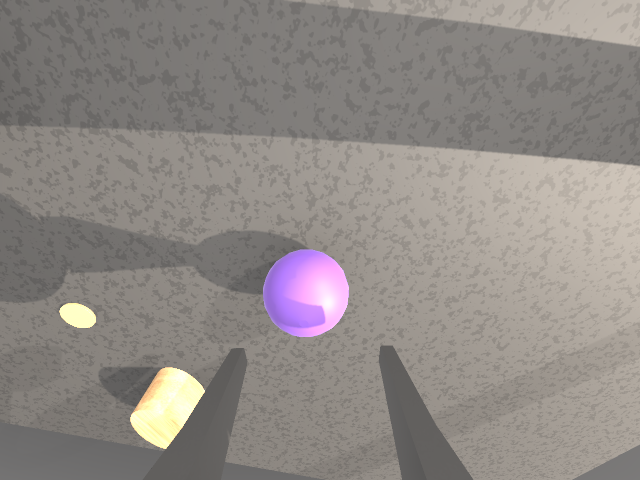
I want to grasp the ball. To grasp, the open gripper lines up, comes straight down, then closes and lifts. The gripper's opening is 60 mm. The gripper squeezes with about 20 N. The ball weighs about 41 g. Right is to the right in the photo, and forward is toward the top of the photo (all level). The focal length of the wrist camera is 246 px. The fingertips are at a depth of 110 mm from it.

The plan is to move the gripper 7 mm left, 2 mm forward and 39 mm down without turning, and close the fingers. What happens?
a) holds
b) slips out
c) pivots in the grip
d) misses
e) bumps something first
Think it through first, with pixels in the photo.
Open fingertips: (250, 294) and (352, 291)
Their height above the table: 29 mm
Way in: clear.
The fingers overlap it by 22 mm from their tips.
Width at the pads: 48 mm
Once gripped, the pads press on it about 10° from head-on.
Weight: about 41 g
Center of mass: (306, 291), 2 mm horizontally from the middle of where it's gripped
The pads can hold that.
Answer: a
